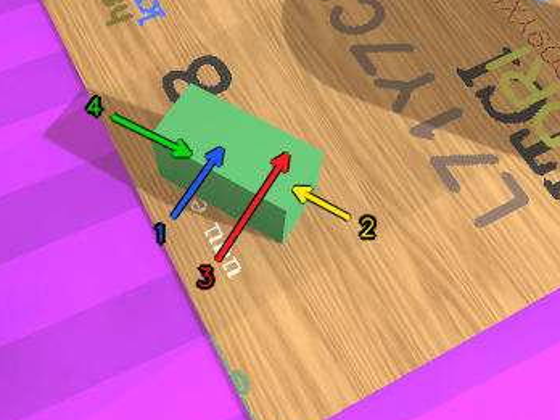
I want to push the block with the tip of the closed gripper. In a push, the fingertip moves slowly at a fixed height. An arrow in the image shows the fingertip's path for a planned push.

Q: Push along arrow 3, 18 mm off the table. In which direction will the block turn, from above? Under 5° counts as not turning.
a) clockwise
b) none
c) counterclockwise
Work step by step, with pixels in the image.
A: The push goes from (218, 259) to (286, 155).
In the image, it goes mostly up.
The center of mass is at (236, 164).
The push's line passes right of the center of mass.
Pushing up, right of the center of mass, turns it counterclockwise.
Answer: c
